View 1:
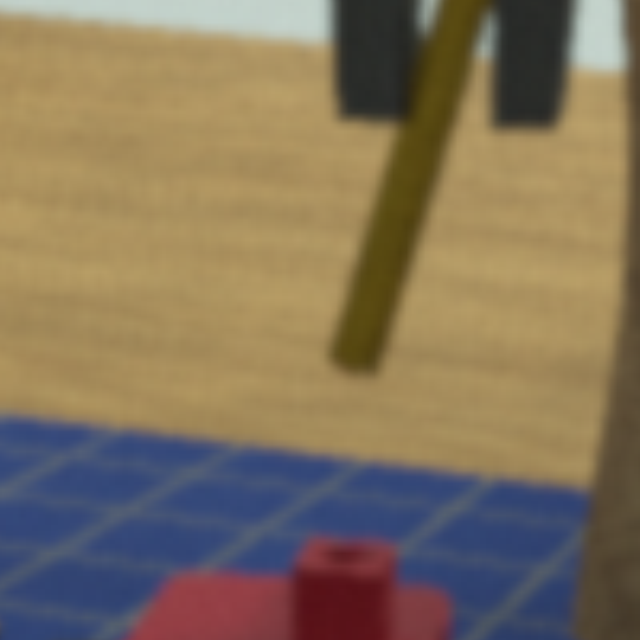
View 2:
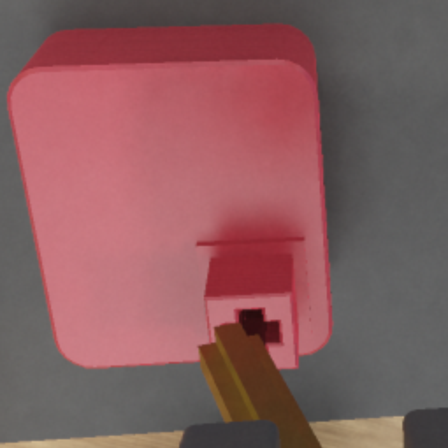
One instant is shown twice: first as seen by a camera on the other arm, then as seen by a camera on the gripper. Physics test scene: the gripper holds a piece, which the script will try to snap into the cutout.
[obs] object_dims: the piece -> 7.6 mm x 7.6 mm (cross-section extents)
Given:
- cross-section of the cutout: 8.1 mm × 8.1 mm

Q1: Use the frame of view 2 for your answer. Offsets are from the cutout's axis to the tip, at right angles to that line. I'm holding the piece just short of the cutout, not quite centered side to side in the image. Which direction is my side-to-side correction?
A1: Rightward.
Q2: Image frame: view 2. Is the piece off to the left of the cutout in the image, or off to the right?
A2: It's off to the left.
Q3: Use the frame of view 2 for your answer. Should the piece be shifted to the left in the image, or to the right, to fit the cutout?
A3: It should be shifted to the right.
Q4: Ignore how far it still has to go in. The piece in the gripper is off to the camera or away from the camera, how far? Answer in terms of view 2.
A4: To the camera, 10 mm.
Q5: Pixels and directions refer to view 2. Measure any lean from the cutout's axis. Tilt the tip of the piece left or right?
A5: Right
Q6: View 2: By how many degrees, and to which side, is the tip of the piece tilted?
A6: 15° to the left
